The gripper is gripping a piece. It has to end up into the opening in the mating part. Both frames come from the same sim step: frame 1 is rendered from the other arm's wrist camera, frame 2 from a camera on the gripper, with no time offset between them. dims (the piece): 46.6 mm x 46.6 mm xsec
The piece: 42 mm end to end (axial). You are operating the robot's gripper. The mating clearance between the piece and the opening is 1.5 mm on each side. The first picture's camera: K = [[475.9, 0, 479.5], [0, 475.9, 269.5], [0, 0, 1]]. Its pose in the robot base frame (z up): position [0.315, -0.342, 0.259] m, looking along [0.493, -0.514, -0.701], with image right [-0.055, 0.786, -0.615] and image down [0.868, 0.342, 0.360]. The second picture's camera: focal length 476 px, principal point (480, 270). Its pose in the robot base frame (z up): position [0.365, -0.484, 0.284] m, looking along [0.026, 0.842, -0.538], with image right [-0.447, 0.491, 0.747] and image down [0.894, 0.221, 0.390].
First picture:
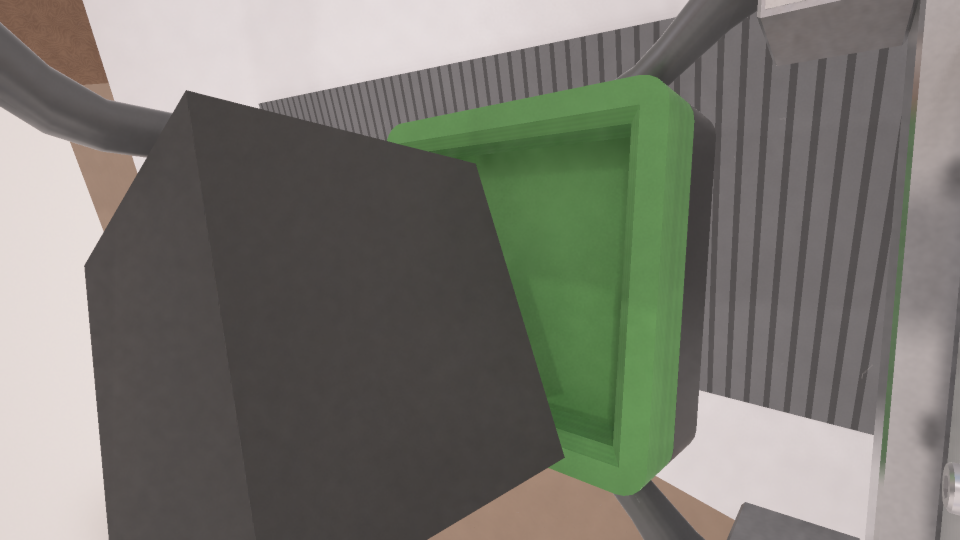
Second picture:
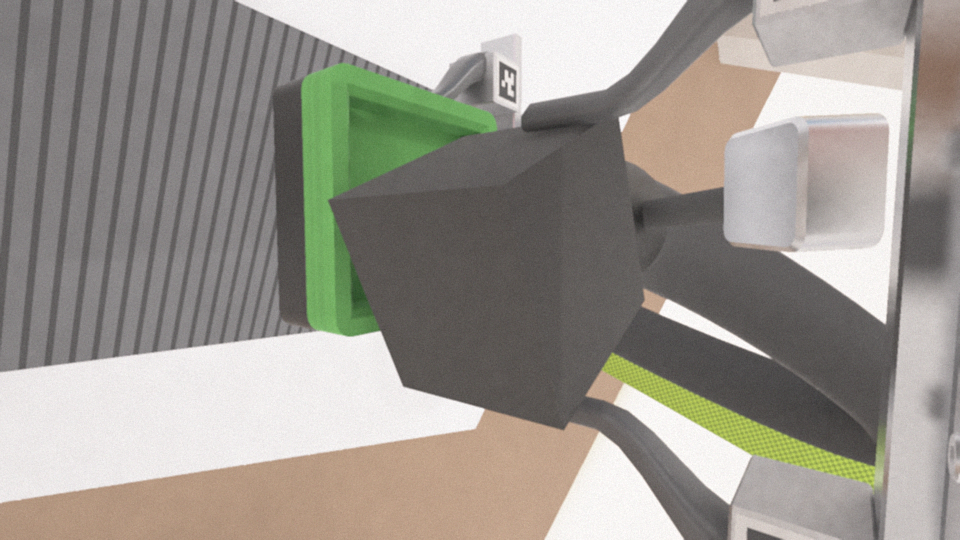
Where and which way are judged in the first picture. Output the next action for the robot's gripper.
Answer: Twist the piece 24 deg clockwise, as seen from its rear end. Shift the piece 10.3 mm toward the top of the picture and 10.2 mm toward the viewer. Then guide it straight in.
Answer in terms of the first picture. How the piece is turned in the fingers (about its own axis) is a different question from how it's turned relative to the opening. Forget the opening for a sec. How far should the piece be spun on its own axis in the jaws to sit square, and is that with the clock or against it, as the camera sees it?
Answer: 24 degrees with the clock
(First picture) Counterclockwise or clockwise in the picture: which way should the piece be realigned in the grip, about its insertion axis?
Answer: clockwise
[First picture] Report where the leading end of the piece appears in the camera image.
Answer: (419, 340)
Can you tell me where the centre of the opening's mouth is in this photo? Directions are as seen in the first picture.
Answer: (488, 276)
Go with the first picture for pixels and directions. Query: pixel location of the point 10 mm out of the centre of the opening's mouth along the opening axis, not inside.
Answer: (450, 277)
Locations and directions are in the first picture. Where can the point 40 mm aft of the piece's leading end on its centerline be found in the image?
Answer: (165, 380)
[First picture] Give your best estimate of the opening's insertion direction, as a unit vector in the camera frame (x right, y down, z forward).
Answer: [0.65, -0.01, 0.76]
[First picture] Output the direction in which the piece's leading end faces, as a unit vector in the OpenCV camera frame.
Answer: [0.65, 0.00, 0.76]
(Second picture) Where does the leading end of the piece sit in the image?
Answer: (435, 254)
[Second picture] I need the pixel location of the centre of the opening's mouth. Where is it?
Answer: (430, 208)
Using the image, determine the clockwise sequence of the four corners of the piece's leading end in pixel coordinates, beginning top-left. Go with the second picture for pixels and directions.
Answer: (327, 200), (463, 136), (505, 289), (402, 386)
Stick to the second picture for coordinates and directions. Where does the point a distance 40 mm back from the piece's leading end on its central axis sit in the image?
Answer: (583, 257)
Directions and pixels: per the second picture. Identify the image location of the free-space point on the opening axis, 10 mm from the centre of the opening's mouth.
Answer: (458, 207)
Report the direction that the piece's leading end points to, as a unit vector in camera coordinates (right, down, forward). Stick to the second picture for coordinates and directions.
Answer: [-0.79, -0.04, 0.61]
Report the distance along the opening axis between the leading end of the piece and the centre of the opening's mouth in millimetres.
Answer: 9.1 mm
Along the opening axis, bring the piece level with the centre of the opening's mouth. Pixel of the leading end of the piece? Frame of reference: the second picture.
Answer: (409, 253)
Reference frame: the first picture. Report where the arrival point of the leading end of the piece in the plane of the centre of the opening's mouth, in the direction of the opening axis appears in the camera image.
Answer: (454, 334)
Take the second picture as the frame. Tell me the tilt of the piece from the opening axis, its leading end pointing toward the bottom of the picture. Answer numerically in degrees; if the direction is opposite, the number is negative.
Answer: 0
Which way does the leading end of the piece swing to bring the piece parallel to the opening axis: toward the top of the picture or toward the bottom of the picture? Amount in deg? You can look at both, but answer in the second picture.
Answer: 0 deg
